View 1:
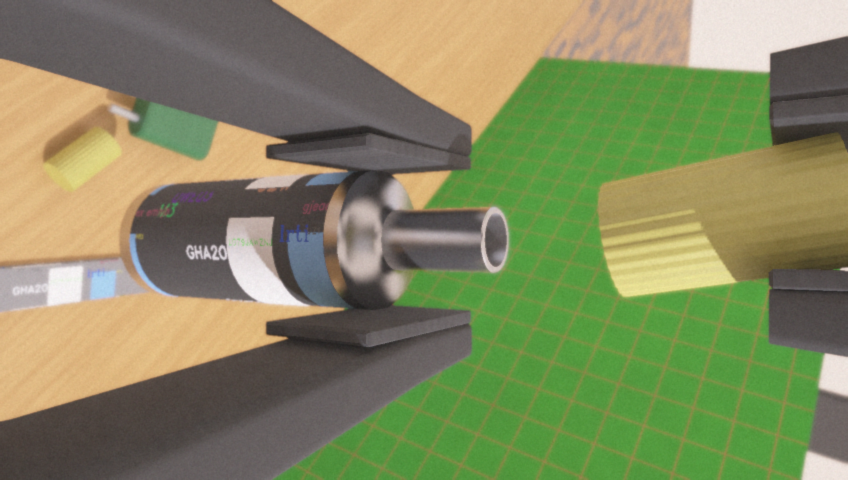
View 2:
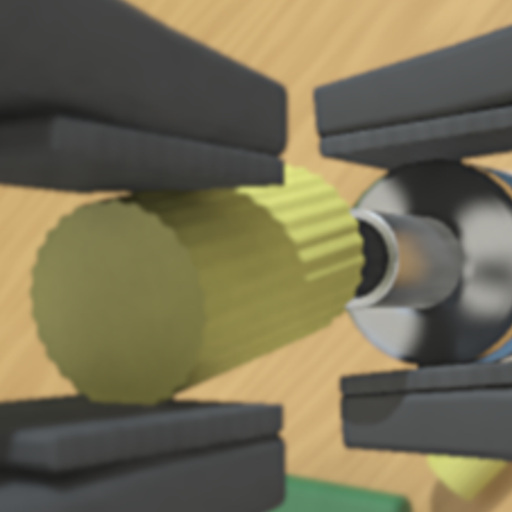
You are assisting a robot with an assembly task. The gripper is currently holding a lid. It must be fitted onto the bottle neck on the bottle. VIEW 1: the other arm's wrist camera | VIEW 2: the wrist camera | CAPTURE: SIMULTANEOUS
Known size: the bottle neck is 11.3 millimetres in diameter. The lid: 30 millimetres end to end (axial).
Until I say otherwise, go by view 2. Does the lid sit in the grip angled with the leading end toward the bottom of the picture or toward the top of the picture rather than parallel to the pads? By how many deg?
up, 10 degrees

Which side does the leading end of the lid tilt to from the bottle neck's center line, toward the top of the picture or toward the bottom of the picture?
up

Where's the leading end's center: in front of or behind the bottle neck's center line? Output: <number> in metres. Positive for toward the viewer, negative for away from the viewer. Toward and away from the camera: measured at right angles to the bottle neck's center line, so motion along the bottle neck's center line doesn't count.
0.0021

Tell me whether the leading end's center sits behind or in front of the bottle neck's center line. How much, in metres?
in front, 0.0021 m

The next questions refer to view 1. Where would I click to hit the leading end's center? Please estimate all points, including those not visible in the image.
(615, 239)

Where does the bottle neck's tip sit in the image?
(496, 239)

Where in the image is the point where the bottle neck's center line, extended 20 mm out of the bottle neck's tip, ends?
(616, 239)

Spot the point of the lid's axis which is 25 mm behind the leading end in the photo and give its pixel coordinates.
(808, 205)

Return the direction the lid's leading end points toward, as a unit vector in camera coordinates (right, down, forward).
[-0.86, 0.18, 0.49]

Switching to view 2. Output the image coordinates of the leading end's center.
(283, 251)

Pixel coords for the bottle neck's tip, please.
(351, 258)

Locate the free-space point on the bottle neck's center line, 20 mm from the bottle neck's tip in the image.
(266, 253)

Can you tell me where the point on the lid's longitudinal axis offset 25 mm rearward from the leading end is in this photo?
(145, 295)

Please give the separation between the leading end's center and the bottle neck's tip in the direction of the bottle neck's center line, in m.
0.0204 m

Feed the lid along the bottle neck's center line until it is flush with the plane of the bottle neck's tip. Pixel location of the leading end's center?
(368, 256)

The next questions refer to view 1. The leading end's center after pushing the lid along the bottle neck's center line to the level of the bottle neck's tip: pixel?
(491, 239)
